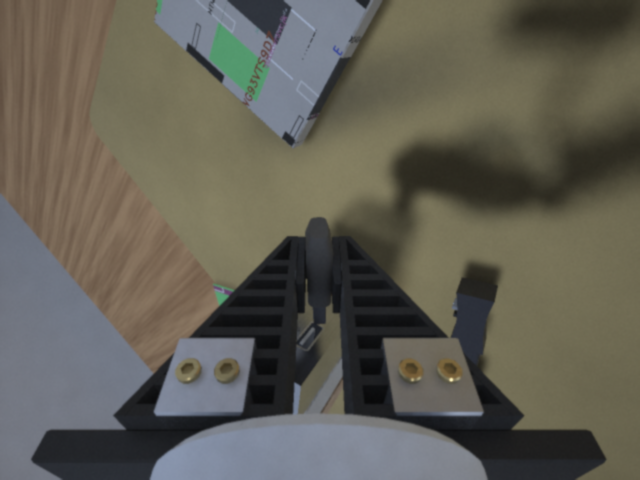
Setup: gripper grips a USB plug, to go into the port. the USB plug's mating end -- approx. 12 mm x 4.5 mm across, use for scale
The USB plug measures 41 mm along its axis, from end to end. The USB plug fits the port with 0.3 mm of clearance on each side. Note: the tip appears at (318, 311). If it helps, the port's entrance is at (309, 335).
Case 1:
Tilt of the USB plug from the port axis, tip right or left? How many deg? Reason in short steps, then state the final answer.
Tip at (318, 311)
30 mm back along its center line: (318, 254)
If it were straight, that would be at (327, 247)
The difference has a component of 7.9 px left
At about 3.07 px/mm, that's 7.9 / 3.07 = 2.6 mm
Its tail end leans asin(2.6 / 30) = 5° that way, so its tip points right
Answer: right, 5 degrees
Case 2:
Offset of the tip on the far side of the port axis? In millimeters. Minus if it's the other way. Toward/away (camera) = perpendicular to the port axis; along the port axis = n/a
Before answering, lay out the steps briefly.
Tip at (318, 311), port at (309, 335)
Gap along the axis ≈ 9.7 mm
Pushed straight in, it lands at (316, 328)
Its miss has a component of 8.0 px farther from the camera
Scale that way ≈ 2.01 px/mm
Offset = 8.0 / 2.01 = 4.0 mm
Answer: 4.0
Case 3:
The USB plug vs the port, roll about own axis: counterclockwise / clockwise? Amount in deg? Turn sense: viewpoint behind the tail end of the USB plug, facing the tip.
counterclockwise, 34 degrees
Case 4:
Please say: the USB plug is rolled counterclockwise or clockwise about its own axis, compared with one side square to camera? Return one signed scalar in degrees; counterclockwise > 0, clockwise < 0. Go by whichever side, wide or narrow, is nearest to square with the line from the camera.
3
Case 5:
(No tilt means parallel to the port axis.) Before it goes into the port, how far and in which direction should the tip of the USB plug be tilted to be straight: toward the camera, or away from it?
7° toward the camera
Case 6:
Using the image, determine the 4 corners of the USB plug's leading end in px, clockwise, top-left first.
(312, 299), (323, 298), (325, 324), (313, 324)
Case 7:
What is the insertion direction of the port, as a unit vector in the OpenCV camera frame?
[-0.10, 0.82, 0.57]
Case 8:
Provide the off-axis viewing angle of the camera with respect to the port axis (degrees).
40 degrees
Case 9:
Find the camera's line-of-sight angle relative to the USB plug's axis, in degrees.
37 degrees
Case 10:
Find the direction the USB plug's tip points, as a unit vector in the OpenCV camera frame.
[0.00, 0.75, 0.66]
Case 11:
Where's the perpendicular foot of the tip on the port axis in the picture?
(311, 318)
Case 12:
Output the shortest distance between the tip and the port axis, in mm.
4.6 mm
